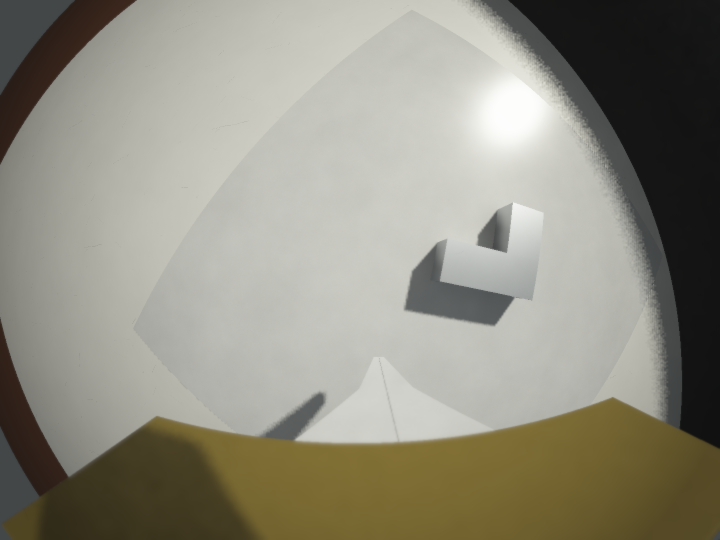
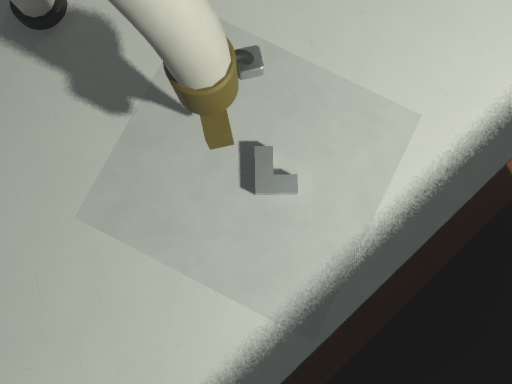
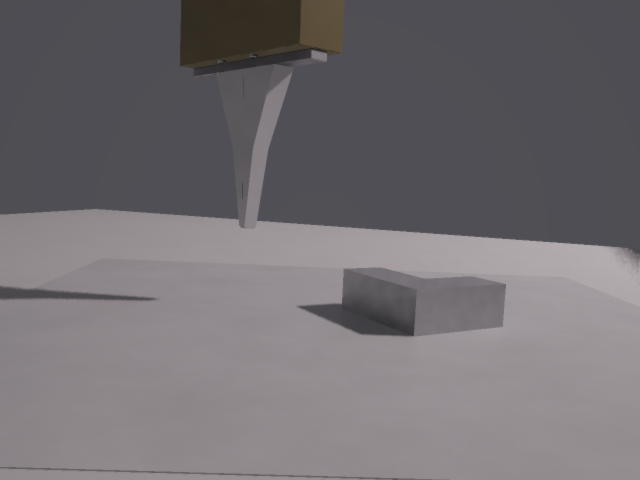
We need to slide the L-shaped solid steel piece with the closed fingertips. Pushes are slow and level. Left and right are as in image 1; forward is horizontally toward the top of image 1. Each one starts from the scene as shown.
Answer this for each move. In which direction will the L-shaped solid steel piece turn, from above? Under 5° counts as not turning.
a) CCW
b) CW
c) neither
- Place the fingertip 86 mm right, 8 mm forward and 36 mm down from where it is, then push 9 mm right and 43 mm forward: a
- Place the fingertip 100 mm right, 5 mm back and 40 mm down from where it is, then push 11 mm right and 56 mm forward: a
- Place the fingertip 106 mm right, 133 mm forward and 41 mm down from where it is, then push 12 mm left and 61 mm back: c
